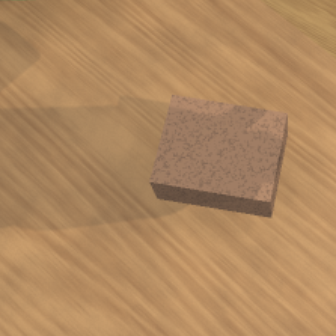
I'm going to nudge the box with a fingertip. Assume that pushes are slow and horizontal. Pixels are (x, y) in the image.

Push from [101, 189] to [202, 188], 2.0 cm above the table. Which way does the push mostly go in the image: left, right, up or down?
right

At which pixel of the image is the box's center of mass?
[222, 156]

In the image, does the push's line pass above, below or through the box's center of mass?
Below it

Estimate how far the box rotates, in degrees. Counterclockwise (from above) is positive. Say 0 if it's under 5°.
31
